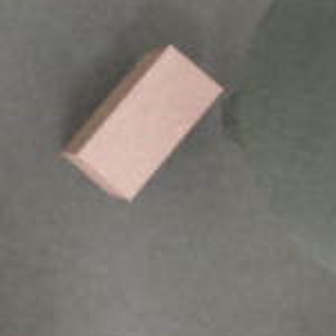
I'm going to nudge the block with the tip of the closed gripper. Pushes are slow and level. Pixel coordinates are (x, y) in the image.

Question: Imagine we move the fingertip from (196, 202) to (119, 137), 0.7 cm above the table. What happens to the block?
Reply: It slides, and turns clockwise by about 40° (seen from above).
